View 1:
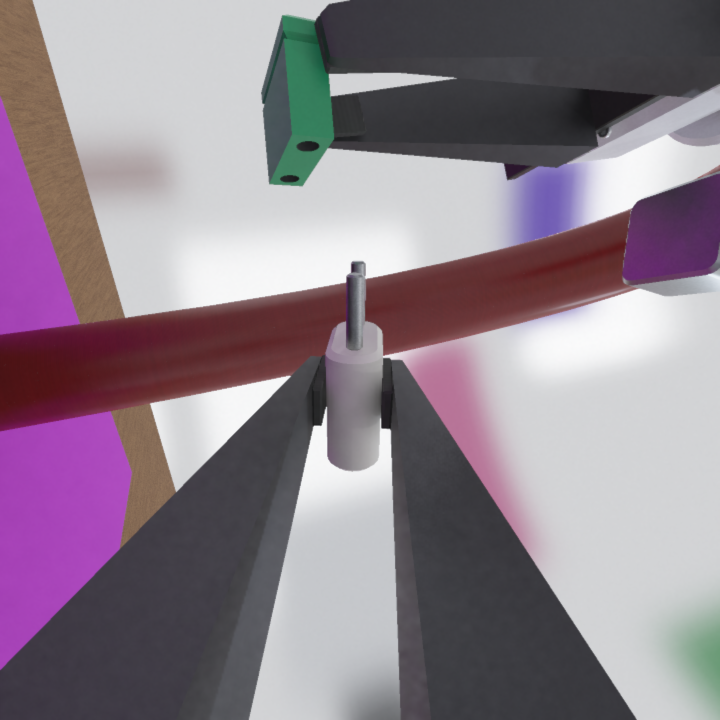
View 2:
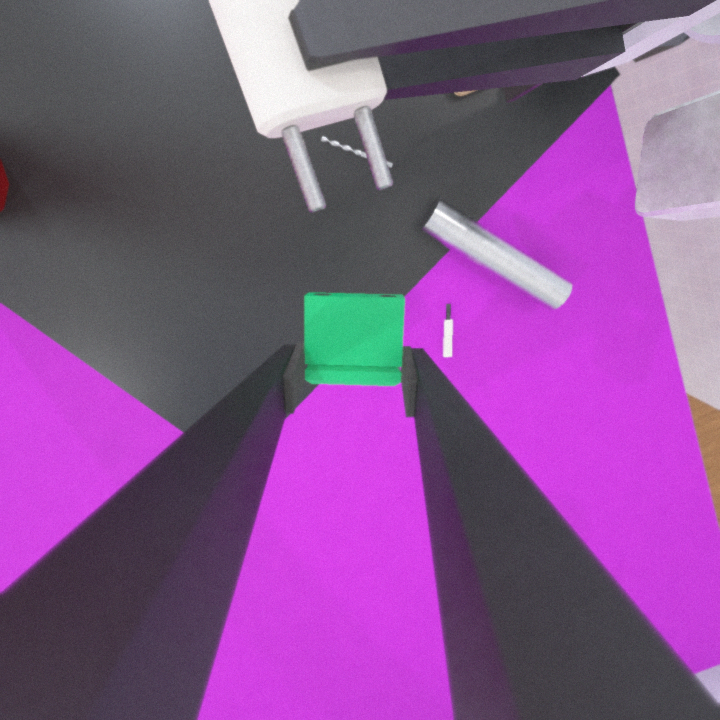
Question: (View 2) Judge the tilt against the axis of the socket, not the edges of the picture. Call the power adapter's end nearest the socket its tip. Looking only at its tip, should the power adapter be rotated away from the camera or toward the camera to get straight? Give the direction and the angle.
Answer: Toward the camera, 2°
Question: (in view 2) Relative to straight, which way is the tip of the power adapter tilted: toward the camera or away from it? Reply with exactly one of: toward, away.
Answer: away
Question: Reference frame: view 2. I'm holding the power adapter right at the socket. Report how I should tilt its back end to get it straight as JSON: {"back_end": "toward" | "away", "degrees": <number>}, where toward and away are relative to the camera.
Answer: {"back_end": "away", "degrees": 2}
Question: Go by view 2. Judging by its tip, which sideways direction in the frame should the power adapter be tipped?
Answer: Left
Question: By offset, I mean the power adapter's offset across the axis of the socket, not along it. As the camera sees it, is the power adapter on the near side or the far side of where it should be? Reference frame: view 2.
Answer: the near side
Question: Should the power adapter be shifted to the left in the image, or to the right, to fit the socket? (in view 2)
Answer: It should be shifted to the right.
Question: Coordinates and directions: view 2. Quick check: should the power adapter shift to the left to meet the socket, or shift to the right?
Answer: It should shift to the right.
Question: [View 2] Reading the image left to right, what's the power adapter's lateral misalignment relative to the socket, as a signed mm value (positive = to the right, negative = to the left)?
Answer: -1.1 mm
